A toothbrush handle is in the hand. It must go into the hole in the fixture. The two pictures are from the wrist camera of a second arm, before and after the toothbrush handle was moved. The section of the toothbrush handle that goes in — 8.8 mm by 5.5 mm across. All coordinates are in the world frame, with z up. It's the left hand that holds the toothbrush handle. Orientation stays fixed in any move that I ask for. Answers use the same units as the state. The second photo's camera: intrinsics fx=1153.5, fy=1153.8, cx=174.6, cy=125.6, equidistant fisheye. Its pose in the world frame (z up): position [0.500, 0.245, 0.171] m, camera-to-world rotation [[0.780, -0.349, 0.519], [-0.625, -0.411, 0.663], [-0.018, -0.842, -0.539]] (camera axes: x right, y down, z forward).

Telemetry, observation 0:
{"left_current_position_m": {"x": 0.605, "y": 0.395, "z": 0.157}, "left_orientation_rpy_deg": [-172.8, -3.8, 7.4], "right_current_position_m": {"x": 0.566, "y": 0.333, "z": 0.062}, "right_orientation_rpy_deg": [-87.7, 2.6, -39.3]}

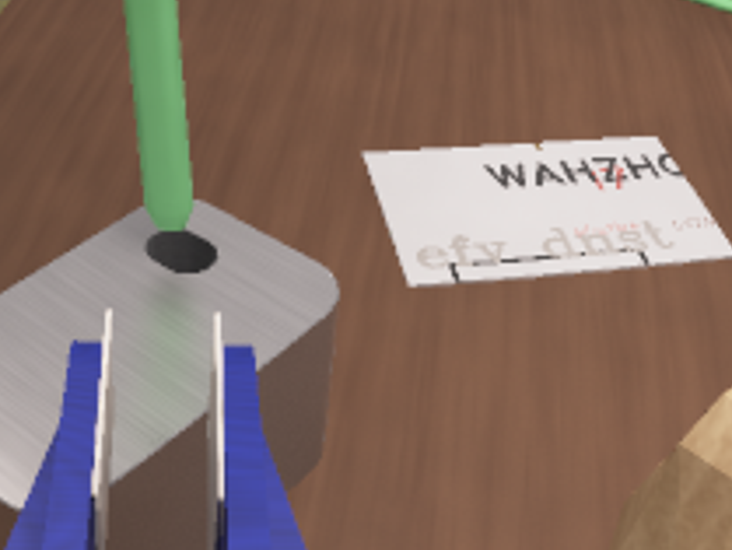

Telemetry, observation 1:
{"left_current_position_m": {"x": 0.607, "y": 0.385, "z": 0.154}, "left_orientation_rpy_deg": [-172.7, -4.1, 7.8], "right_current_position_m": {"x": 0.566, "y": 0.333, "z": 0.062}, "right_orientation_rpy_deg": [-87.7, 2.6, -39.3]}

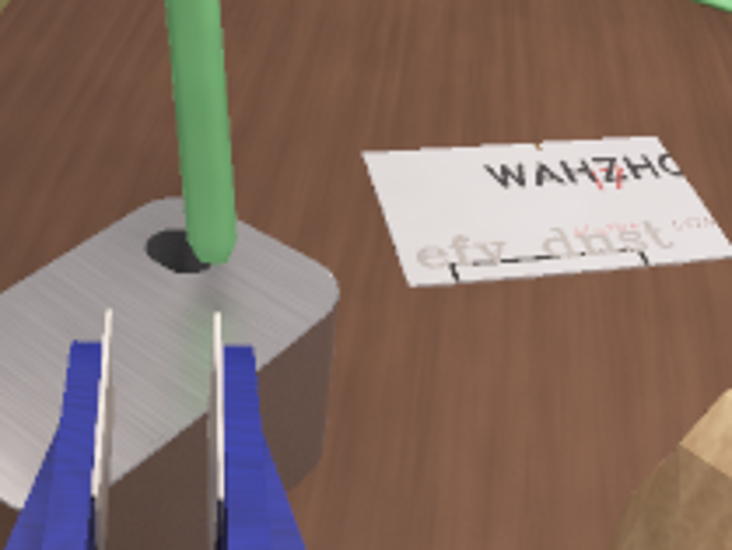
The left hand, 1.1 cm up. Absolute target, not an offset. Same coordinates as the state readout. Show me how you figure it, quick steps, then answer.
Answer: Now at {"x": 0.607, "y": 0.385, "z": 0.154}
Move by {"x": 0.000, "y": 0.000, "z": 0.011}
x: 0.607 + 0.000 = 0.607
y: 0.385 + 0.000 = 0.385
z: 0.154 + 0.011 = 0.165
Answer: {"x": 0.607, "y": 0.385, "z": 0.165}
